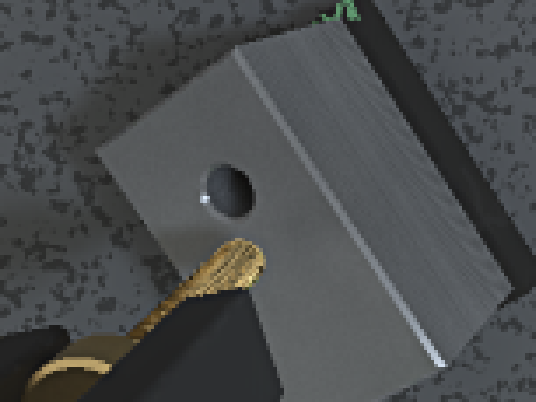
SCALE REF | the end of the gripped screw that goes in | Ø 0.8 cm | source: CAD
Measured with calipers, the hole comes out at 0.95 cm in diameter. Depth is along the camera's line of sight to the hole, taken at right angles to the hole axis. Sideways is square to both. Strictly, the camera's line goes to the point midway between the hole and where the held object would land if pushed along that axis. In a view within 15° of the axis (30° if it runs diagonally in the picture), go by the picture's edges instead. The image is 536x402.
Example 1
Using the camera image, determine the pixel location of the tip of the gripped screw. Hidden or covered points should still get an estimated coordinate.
(242, 260)
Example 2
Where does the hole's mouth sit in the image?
(227, 193)
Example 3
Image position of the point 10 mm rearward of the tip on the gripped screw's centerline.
(219, 283)
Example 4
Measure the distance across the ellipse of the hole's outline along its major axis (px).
55 px
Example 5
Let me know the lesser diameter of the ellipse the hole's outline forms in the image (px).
44 px
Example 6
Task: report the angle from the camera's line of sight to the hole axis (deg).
40 degrees
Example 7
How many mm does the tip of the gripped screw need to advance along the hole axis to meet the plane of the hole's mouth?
8.2 mm
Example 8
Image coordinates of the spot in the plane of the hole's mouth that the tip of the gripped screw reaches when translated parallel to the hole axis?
(270, 243)
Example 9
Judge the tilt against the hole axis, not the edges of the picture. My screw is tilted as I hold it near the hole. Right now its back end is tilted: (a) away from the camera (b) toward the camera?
b
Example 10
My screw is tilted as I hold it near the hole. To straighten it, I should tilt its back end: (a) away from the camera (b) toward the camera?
a
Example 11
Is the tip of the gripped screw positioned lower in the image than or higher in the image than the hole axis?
lower
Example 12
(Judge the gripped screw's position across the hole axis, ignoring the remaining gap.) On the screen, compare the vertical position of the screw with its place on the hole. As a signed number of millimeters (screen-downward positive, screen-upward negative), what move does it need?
-11.1 mm
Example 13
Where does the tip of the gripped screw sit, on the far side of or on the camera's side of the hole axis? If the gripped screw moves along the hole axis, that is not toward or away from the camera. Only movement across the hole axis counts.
camera's side
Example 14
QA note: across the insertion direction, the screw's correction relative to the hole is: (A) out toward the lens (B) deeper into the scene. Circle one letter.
B
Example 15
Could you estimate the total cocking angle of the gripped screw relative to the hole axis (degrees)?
15 degrees
